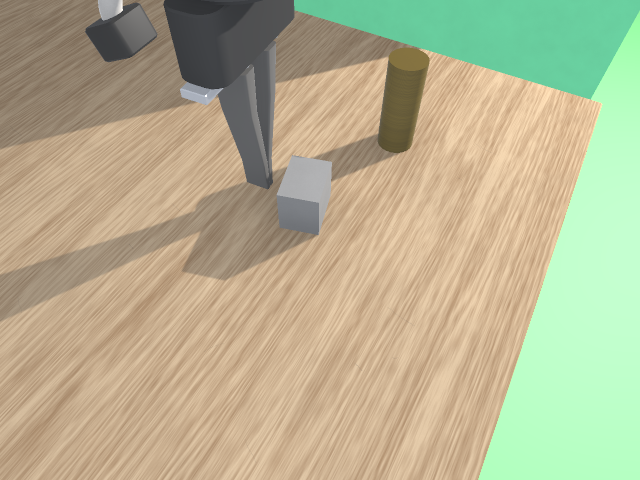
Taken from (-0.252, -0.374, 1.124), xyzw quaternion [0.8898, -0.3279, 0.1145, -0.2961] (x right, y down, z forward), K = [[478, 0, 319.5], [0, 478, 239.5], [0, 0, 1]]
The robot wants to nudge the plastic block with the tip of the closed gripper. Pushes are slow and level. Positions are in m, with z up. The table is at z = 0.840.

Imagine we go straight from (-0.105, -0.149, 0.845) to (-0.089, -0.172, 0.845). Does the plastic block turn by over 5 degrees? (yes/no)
yes
